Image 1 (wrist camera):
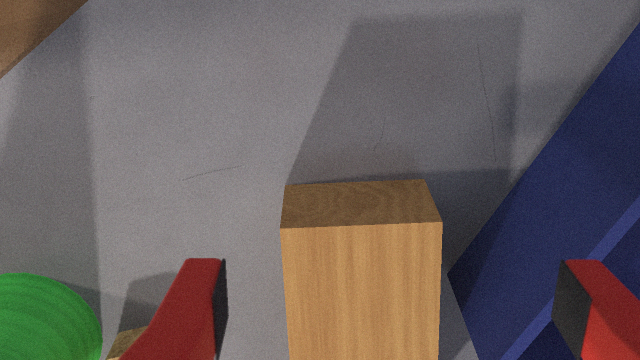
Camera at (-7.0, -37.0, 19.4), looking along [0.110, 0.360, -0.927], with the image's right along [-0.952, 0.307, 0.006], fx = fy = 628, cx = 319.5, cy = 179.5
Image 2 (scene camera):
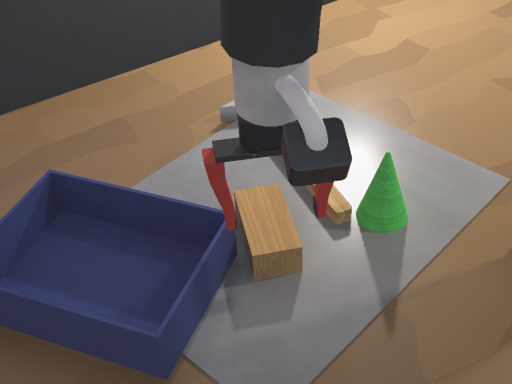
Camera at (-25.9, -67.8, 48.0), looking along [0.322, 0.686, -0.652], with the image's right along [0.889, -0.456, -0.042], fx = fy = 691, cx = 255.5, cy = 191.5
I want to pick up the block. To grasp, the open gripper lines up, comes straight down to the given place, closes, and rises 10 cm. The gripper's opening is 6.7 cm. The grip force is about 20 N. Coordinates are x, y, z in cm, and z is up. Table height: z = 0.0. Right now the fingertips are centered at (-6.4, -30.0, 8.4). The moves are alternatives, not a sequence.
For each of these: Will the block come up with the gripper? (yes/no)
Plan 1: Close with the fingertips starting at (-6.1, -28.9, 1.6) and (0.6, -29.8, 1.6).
no
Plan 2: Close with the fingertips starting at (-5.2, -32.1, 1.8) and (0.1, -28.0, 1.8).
no
